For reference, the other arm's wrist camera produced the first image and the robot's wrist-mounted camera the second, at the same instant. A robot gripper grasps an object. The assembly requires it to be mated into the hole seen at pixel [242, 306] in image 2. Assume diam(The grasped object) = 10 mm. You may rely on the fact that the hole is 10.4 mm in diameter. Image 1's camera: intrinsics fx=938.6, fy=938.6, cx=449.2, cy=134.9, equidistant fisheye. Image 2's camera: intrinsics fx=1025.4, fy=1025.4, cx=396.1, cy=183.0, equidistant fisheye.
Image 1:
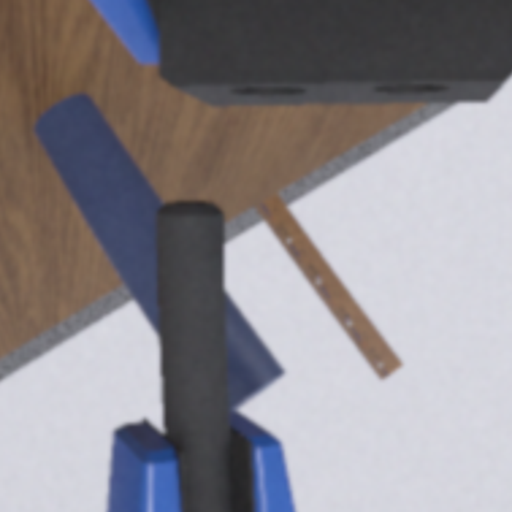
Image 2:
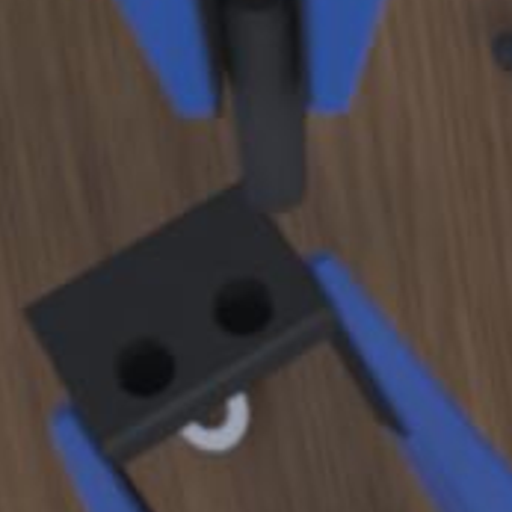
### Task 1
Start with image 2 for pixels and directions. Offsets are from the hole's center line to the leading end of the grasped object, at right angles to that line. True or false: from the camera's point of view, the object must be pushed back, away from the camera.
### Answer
False
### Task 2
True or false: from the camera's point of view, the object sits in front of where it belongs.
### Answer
False
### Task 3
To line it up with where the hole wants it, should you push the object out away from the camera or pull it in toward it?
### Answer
Pull in
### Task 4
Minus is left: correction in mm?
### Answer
-7.8 mm
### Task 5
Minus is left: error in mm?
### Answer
7.8 mm
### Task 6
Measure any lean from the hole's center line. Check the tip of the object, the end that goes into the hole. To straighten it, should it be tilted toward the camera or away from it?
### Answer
Away from it
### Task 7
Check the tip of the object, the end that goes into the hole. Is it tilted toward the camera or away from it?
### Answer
Toward the camera
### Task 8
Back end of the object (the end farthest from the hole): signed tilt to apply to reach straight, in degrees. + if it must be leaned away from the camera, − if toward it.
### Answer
-4°
